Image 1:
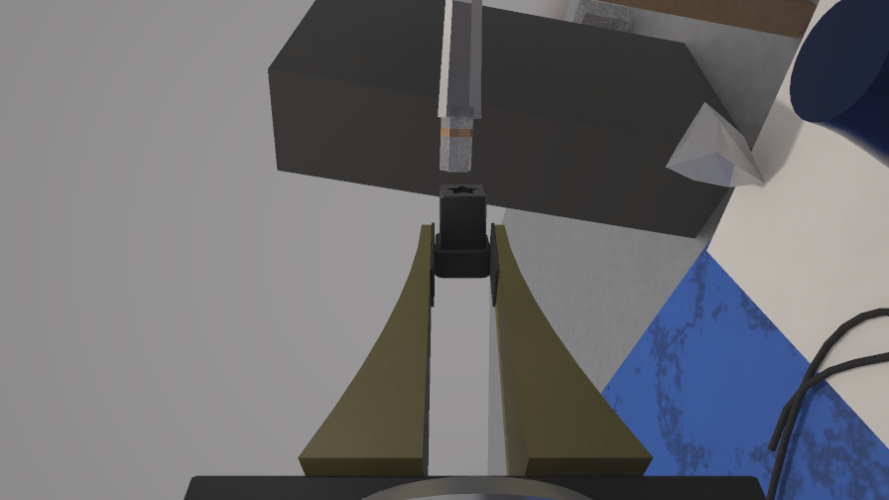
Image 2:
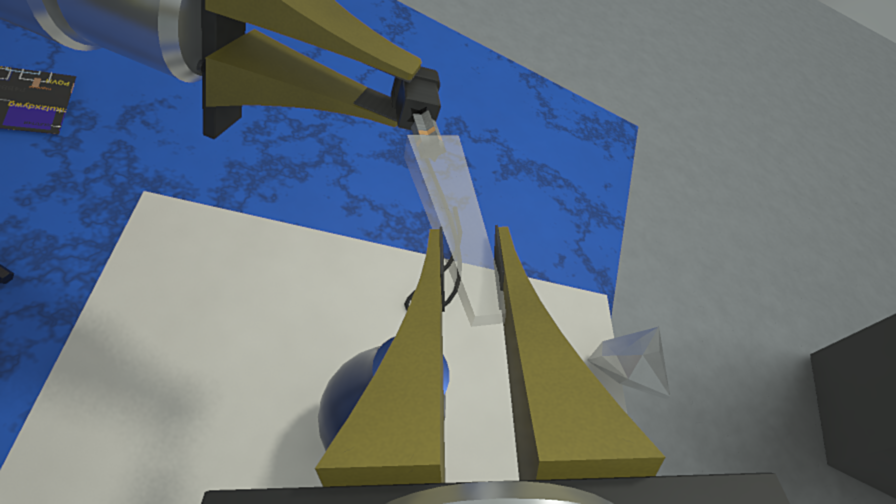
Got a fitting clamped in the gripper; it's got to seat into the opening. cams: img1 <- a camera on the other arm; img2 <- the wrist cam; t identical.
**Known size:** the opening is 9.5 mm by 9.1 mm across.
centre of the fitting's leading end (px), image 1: (456, 171)
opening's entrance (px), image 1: (462, 189)
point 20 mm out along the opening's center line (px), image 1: (463, 118)
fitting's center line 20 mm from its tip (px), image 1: (458, 97)
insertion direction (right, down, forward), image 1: [0.00, 0.93, 0.37]
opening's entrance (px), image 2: (419, 116)
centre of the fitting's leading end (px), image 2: (422, 120)
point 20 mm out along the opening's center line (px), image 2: (424, 148)
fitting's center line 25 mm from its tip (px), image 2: (437, 166)
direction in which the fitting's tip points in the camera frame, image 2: [-0.23, -0.75, 0.62]
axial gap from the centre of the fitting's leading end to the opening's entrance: 5.4 mm
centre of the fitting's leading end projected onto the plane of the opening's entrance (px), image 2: (421, 112)
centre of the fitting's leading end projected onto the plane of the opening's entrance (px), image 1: (455, 189)

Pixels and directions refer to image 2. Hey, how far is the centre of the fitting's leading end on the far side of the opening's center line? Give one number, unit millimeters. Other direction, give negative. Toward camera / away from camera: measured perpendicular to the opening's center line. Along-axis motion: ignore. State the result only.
-1.7

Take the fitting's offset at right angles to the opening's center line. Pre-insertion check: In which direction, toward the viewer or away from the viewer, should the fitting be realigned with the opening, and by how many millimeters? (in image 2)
Away from the viewer, 1.7 mm

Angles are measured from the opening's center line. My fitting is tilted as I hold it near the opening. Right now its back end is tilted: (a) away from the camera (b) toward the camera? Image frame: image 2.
a

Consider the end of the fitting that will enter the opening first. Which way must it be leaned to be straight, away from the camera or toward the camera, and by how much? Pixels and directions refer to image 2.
Away from the camera, 5°

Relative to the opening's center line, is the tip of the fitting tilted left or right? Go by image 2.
left

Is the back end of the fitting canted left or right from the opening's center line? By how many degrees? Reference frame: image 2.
6° right

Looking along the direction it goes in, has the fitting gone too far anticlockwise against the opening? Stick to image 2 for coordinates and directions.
Yes

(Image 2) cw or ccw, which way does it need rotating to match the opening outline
cw
